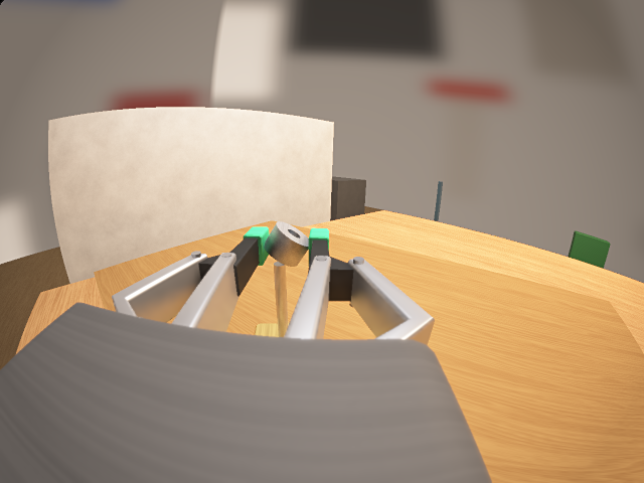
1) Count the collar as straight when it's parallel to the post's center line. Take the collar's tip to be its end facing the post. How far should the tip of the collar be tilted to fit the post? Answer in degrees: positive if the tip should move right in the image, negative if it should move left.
+32°
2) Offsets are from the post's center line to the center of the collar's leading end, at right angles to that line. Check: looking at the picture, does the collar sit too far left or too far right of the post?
Too far right
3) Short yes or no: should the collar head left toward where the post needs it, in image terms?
Yes
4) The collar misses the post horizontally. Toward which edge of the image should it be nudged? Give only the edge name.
left
